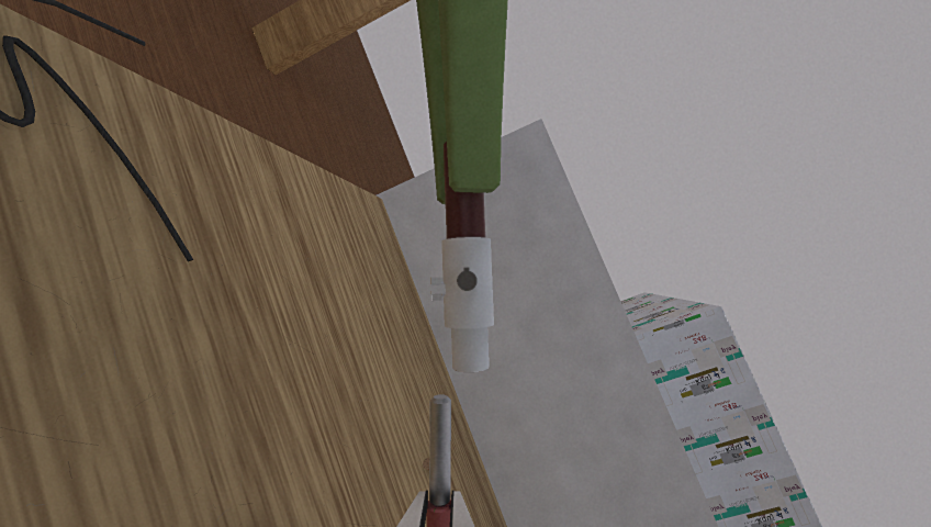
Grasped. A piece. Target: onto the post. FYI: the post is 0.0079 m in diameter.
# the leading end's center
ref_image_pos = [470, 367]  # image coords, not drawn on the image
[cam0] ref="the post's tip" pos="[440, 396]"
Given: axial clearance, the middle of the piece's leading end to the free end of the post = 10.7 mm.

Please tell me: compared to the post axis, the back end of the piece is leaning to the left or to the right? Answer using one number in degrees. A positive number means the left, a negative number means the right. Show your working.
Leading end at [470, 367]
50 mm back along its center line: [466, 236]
If it were straight, that would be at [470, 237]
The difference has a component of 4.8 px to the left
At about 2.57 px/mm, that's 4.8 / 2.57 = 1.9 mm
Its back end leans asin(1.9 / 50) = 2° that way, so its leading end points to the right
Answer: 2
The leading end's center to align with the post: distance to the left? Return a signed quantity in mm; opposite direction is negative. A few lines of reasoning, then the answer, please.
Leading end at [470, 367], post at [440, 396]
Gap along the axis ≈ 10.7 mm
Pushed straight on, it lands at [470, 396]
Its miss has a component of 30.3 px to the right
Scale that way ≈ 2.66 px/mm
Offset = 30.3 / 2.66 = 11.4 mm
Answer: 11.4
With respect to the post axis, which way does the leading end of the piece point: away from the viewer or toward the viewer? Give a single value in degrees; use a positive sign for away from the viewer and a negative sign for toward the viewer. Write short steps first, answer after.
If it were straight, the piece would be seen about 77° from end-on
It's seen about 75° from end-on
Its back end leans 77 - 75 = 2° toward the viewer, so its leading end points away from the viewer
Answer: 2
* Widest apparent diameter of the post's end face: 14 px
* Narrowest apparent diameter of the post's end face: 4 px
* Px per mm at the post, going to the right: 2.7
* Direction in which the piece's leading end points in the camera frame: [0.04, 1.00, -0.05]
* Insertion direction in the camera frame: [0.00, 1.00, -0.08]
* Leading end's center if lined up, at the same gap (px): [440, 367]
